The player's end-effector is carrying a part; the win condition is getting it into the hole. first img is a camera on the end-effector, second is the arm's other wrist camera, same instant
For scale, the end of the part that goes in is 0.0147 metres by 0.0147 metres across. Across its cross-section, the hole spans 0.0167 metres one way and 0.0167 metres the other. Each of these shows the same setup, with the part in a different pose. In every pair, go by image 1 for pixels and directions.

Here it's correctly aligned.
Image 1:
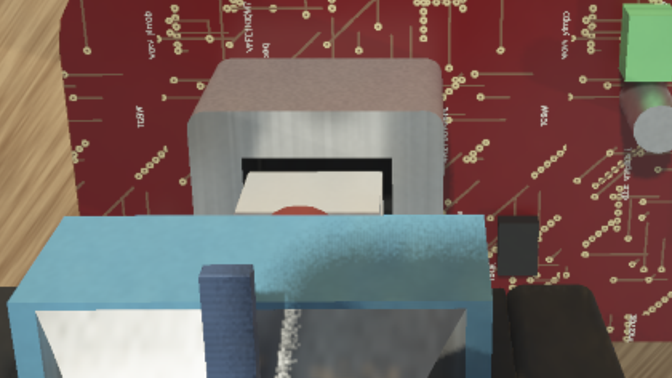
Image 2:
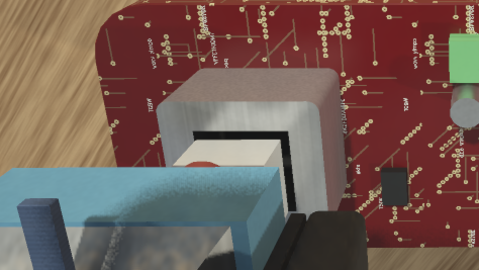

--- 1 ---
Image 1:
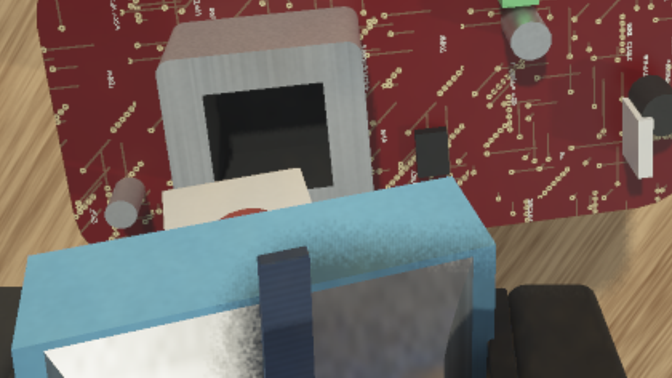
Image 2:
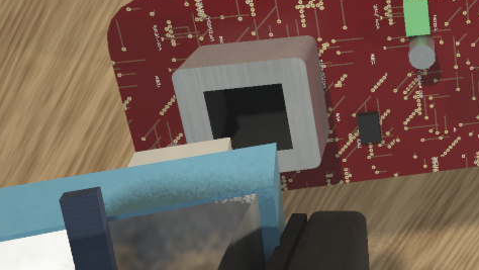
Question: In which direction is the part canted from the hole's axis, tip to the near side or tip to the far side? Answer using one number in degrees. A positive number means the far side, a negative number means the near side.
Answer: 2
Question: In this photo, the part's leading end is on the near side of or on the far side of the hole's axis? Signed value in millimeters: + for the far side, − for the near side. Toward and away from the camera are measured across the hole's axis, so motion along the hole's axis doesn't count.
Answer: -3.5
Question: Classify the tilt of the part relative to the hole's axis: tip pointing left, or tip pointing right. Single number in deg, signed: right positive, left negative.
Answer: -11
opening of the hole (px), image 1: (269, 141)
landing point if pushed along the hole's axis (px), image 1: (253, 118)

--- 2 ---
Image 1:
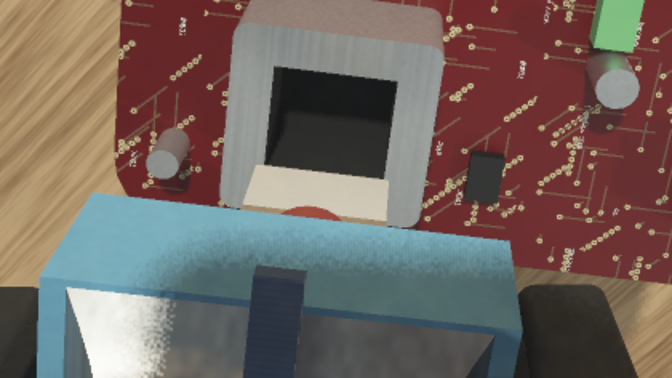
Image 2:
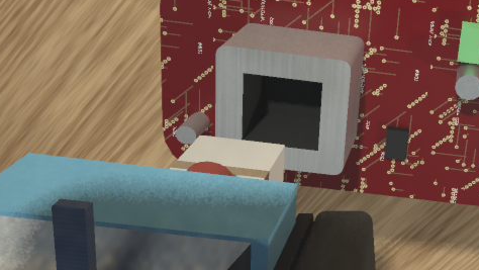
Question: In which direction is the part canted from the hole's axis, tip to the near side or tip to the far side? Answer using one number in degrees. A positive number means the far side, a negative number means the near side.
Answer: 0
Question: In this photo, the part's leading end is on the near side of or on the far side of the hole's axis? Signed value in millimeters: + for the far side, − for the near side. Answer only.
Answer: -0.2
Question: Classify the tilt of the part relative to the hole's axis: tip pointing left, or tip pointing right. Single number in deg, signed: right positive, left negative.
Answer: 0
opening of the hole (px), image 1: (329, 129)
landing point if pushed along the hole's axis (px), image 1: (335, 128)

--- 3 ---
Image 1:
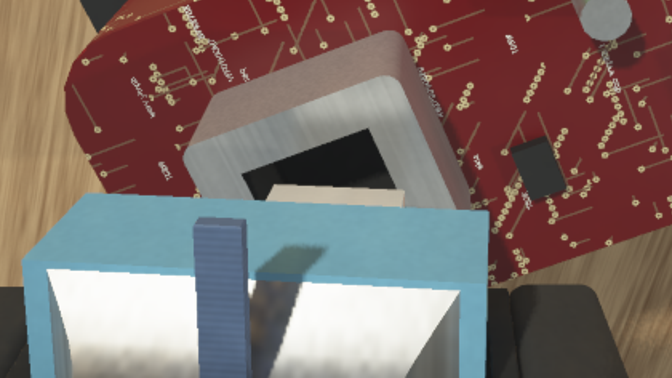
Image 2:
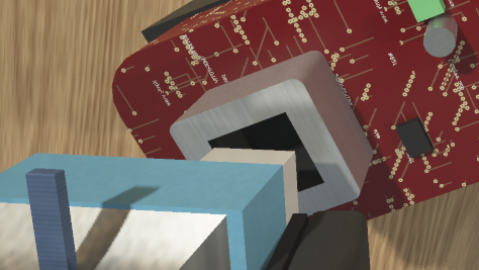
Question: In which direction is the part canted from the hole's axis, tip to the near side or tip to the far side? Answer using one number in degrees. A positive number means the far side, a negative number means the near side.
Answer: 5
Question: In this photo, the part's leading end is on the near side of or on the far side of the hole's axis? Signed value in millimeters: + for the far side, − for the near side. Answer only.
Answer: -1.2
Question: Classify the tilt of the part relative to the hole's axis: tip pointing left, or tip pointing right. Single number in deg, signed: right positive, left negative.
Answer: 6
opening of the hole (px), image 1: (331, 207)
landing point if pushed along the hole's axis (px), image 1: (347, 201)

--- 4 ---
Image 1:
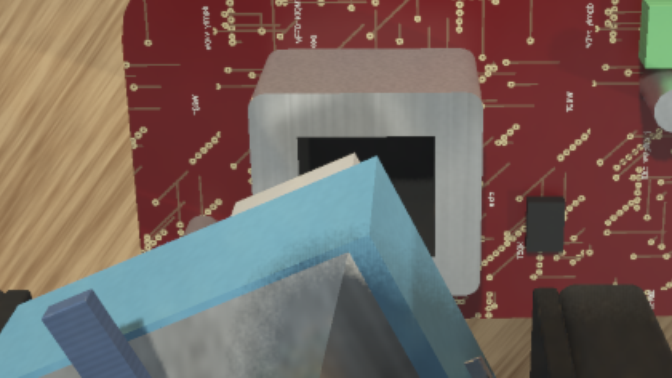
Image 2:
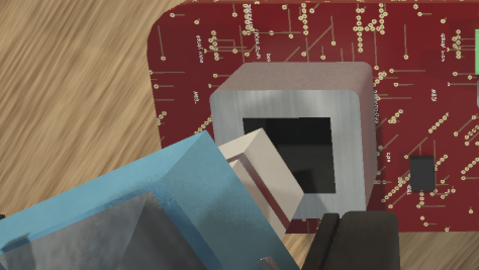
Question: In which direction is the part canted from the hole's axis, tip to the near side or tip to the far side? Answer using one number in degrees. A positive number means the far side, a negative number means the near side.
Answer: -2
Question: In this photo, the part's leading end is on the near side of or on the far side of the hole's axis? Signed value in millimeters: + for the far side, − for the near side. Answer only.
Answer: -1.4
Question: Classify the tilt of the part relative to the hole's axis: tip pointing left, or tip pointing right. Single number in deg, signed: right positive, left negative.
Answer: 0
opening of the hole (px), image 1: (367, 198)
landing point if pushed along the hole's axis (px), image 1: (332, 183)
